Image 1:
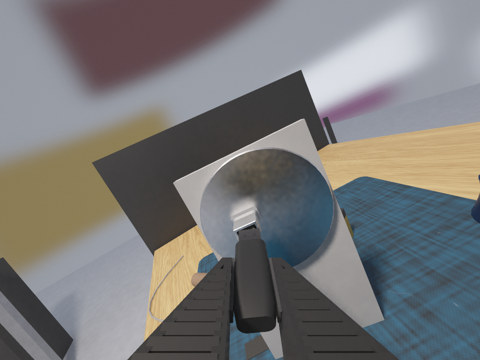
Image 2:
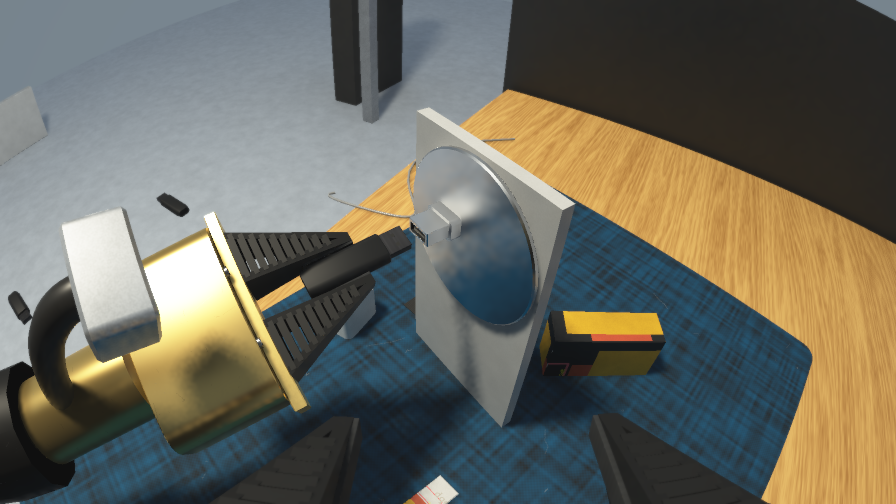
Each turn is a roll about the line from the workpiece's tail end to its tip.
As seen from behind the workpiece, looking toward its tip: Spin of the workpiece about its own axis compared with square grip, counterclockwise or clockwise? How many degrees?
Counterclockwise, 8°
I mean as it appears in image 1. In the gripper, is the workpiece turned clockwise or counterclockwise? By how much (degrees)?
Counterclockwise, 8°
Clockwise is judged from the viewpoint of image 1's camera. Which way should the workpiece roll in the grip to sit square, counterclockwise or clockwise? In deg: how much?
Clockwise, 8°
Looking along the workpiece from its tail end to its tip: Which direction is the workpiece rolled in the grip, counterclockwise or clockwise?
Counterclockwise
